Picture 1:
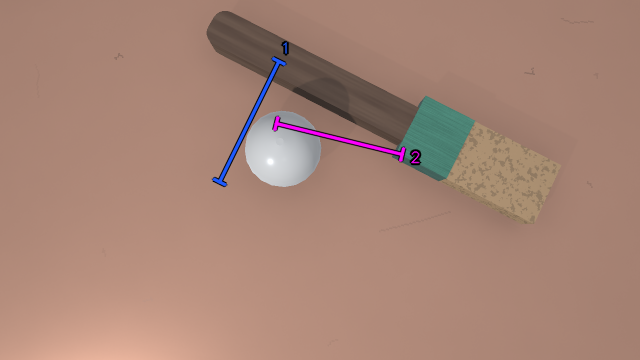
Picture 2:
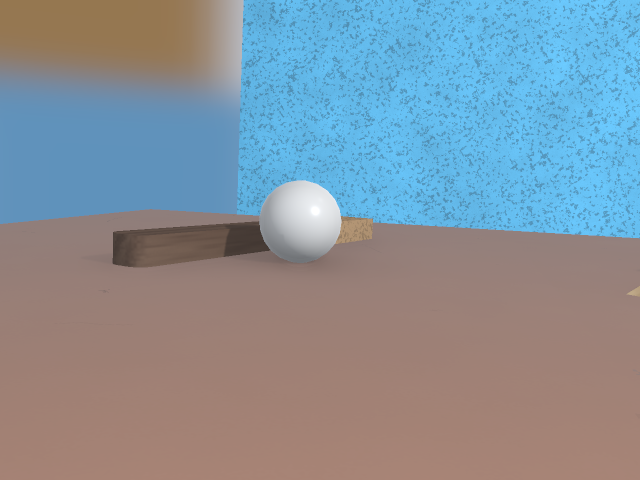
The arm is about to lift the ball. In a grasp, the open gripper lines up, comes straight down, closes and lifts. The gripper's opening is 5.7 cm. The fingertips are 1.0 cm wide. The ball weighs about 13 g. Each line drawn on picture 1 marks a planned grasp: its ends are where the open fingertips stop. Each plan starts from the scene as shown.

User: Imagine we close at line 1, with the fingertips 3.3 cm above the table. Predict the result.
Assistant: The fingers miss it, and close on air.

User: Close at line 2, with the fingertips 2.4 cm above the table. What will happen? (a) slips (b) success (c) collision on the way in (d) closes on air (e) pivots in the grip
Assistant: c
